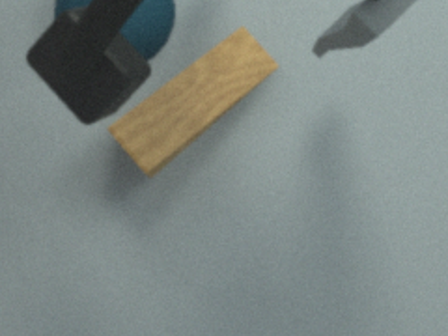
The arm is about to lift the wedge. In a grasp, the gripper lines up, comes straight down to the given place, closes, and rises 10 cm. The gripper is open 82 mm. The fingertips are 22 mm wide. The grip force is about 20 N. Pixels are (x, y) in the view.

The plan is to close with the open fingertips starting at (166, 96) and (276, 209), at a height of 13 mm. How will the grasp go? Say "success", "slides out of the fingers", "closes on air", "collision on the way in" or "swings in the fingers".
collision on the way in
